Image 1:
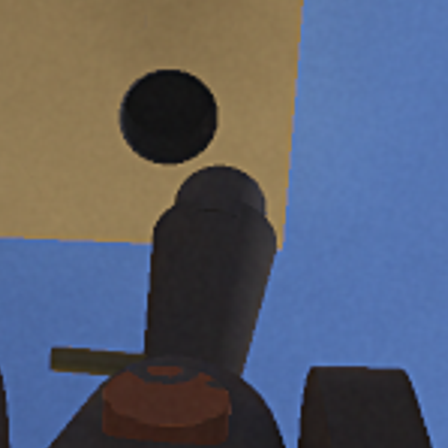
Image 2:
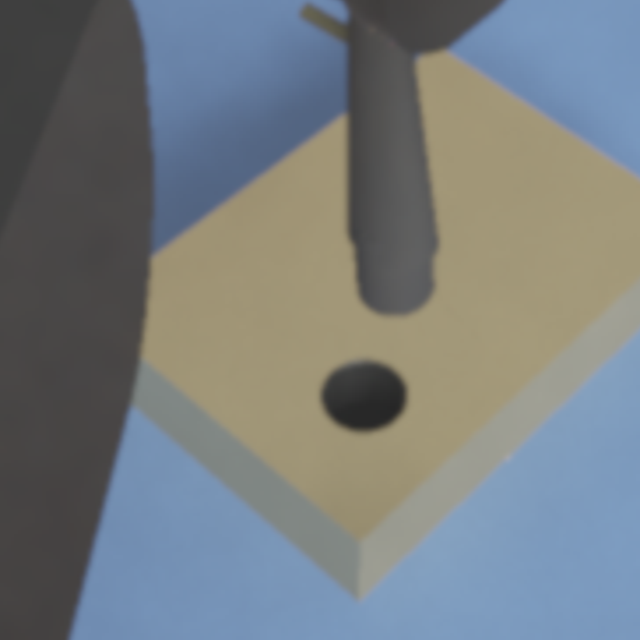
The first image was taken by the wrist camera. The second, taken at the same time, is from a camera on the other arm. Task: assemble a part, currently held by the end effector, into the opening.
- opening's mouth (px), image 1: (168, 117)
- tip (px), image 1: (220, 207)
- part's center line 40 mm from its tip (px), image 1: (179, 441)
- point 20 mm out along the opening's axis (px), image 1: (169, 193)
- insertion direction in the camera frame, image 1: [0.00, -0.43, 0.90]
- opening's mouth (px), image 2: (364, 395)
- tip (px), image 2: (396, 288)
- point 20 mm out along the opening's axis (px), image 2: (367, 274)
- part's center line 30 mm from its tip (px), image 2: (381, 55)
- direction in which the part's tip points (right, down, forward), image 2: [0.02, 0.80, 0.60]
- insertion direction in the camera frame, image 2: [-0.06, 0.76, 0.65]
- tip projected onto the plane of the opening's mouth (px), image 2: (390, 420)
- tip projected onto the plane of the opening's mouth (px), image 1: (213, 123)
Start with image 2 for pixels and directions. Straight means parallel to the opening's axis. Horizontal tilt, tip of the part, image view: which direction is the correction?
Left
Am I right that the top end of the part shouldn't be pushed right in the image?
No
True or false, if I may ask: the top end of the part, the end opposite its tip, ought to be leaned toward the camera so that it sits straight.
True
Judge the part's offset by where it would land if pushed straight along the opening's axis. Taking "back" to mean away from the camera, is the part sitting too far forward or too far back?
too far forward
